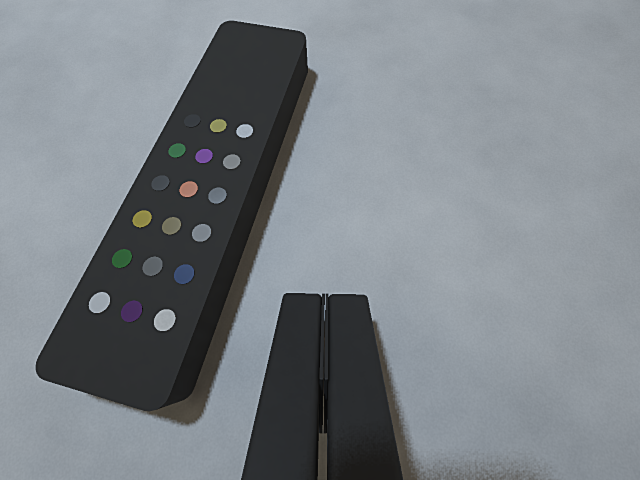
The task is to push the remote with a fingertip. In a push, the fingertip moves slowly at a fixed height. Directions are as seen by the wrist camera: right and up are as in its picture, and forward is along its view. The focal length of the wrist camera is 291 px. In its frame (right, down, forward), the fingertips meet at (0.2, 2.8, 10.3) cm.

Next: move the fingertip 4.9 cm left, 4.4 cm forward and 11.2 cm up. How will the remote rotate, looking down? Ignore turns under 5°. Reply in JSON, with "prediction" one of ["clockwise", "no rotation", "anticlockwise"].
{"prediction": "anticlockwise"}

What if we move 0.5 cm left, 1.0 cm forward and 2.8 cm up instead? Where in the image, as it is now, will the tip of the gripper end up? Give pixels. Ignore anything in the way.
(310, 238)

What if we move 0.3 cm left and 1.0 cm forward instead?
(316, 310)

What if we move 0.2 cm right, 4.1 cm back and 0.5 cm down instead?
(336, 391)

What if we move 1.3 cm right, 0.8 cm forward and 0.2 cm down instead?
(358, 317)

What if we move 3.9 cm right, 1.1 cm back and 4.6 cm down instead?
(448, 472)
